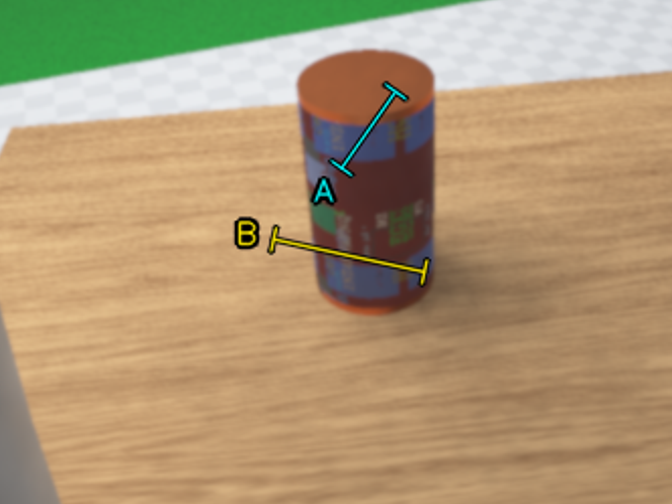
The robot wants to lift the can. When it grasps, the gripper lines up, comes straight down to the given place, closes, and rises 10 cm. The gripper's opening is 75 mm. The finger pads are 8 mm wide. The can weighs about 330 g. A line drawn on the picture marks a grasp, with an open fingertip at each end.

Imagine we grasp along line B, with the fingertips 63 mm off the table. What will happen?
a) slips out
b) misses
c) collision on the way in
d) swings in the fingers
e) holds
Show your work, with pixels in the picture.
Open fingertips: (273, 239) and (424, 272)
Way in: clear.
Between the pads: nothing. They close 21 mm to the side of it.
Answer: b
